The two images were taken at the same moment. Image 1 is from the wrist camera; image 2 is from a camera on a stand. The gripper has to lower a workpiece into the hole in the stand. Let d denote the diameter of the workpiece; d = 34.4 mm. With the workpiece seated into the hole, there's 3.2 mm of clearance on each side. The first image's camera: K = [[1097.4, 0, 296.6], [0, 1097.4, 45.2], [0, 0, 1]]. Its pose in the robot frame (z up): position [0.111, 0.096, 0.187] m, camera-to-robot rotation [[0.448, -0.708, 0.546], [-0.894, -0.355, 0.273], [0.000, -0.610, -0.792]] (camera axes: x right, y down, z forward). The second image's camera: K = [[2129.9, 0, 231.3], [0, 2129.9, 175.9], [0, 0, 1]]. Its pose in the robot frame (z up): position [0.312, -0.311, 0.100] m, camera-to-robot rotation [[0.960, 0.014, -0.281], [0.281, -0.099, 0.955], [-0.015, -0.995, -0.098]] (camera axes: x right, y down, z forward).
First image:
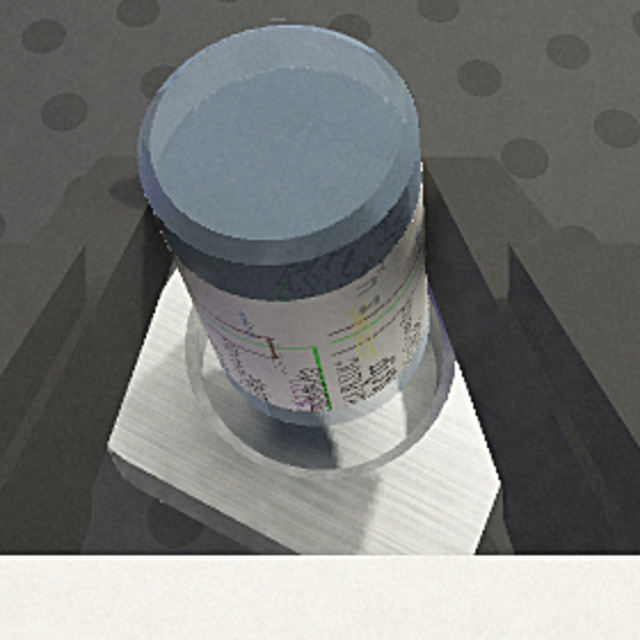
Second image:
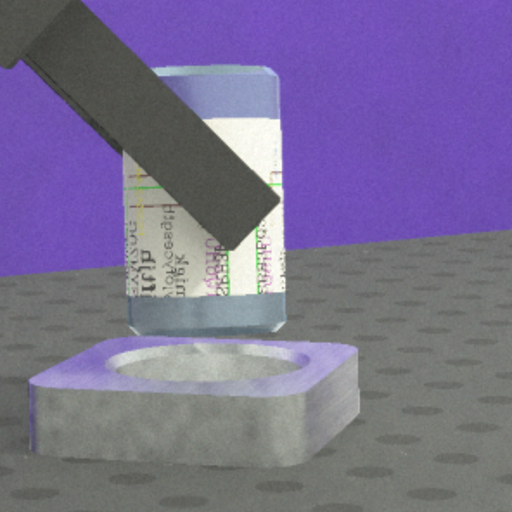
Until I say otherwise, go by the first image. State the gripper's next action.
Tilt the workpiece's top 7 deg to the right, pivoting on its lower end. Then slide it straight in.
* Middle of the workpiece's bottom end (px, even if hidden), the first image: [321, 323]
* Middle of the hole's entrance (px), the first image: [320, 339]
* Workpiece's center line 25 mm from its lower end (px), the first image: [304, 250]
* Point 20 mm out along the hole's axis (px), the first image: [323, 286]
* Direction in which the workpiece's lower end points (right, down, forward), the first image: [0.12, 0.61, 0.78]
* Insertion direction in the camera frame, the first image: [0.00, 0.61, 0.79]
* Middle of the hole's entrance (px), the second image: [207, 361]
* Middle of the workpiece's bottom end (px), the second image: [207, 332]
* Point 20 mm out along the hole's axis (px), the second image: [206, 270]
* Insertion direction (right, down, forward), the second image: [0.01, 1.00, 0.10]
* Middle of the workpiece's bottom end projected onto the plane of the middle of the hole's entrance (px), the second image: [207, 361]
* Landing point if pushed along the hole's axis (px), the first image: [320, 339]
